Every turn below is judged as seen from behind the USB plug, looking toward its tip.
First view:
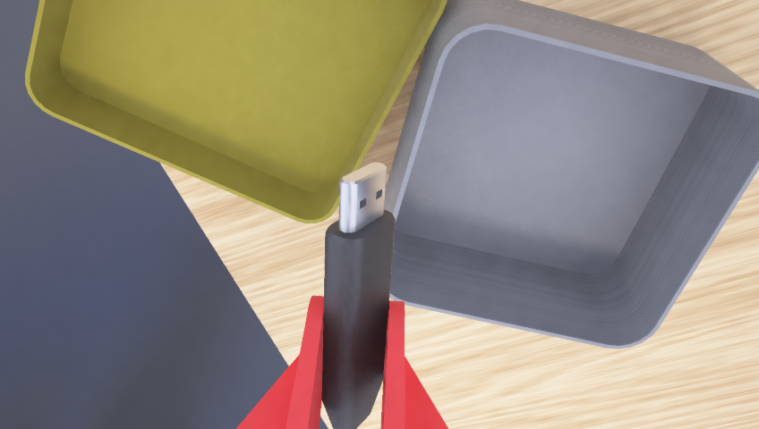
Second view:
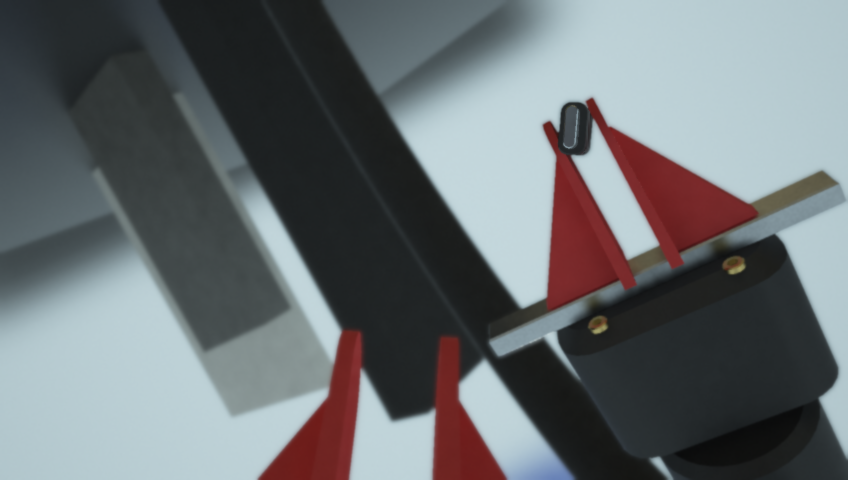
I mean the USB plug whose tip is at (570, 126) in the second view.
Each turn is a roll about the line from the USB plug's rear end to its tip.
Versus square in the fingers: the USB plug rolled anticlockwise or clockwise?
anticlockwise
